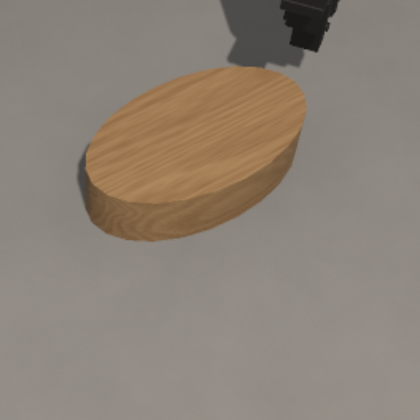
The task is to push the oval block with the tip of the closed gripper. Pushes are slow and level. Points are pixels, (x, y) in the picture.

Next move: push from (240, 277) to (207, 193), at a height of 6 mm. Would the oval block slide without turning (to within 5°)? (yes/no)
yes

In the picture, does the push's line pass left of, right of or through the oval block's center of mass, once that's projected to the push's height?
Through it

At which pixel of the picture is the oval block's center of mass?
(195, 150)

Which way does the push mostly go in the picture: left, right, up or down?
up
